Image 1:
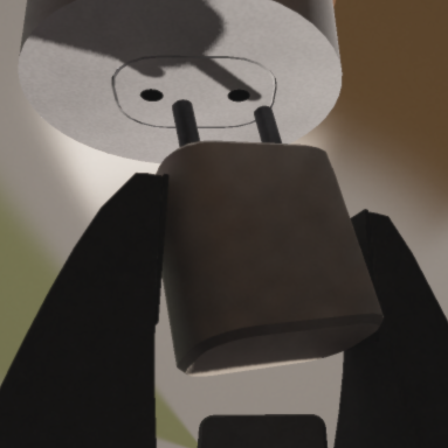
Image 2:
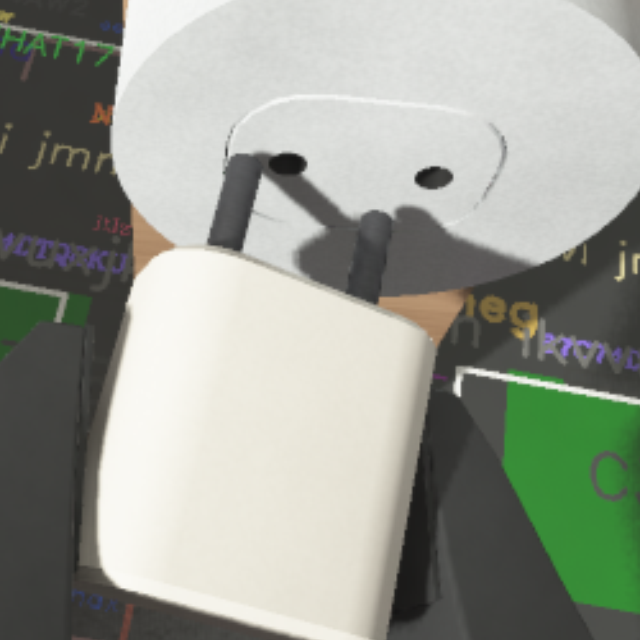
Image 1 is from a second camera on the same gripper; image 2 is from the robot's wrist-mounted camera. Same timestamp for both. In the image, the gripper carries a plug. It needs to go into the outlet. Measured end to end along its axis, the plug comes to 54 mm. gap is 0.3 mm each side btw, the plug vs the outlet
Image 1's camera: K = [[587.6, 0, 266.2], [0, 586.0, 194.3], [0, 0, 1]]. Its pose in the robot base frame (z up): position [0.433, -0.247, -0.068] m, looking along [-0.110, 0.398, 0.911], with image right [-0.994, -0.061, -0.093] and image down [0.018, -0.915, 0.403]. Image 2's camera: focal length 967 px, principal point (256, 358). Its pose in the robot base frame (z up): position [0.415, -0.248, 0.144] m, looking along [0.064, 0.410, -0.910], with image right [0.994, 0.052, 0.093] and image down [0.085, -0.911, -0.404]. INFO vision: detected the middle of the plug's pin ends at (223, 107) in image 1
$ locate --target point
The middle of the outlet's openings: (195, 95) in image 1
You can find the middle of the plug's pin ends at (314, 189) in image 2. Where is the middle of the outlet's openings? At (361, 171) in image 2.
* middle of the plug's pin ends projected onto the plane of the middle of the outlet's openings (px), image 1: (223, 94)
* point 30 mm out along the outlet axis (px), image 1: (196, 222)
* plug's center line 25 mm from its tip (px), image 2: (271, 370)
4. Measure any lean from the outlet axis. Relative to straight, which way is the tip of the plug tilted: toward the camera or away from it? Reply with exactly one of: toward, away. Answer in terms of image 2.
toward
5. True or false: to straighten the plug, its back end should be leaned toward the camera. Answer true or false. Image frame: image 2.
true
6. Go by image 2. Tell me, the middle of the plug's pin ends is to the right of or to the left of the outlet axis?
left
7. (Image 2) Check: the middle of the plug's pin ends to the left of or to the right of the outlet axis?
left
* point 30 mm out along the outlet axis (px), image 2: (360, 386)
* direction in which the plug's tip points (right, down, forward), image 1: [-0.23, -0.86, 0.46]
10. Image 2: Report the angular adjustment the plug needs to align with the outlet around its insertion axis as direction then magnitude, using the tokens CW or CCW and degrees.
CCW 18
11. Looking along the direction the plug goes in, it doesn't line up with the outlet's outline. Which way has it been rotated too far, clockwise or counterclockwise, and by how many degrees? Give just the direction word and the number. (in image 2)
clockwise 18
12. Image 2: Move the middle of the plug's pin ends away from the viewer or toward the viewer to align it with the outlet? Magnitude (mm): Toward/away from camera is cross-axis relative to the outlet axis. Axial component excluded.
1 mm away
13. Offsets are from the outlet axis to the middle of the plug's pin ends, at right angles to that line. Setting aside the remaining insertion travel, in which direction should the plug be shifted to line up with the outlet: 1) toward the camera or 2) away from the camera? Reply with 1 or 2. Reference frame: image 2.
2
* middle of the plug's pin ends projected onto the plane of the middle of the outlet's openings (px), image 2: (314, 168)
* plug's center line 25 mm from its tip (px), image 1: (248, 206)
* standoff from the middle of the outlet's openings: 3 mm
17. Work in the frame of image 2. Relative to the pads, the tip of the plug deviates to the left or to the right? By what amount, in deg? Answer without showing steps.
10 deg right
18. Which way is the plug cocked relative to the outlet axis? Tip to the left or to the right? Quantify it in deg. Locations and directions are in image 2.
10 deg right
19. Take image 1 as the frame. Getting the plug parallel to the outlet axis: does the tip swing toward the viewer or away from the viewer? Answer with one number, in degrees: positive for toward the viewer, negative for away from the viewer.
6
